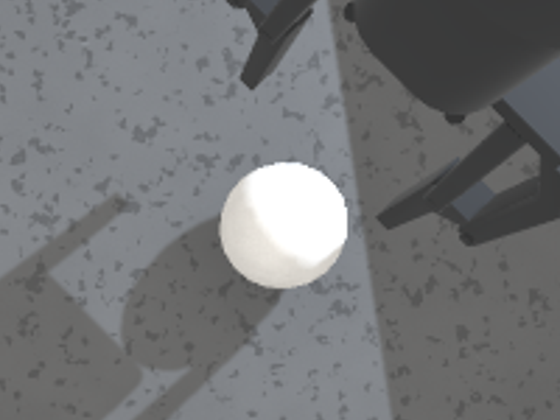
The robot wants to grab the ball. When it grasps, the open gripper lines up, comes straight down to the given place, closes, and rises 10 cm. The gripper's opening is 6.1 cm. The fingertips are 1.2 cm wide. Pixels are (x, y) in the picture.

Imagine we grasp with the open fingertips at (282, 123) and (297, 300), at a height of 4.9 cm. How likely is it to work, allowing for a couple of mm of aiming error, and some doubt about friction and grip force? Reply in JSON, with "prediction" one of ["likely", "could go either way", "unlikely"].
{"prediction": "unlikely"}
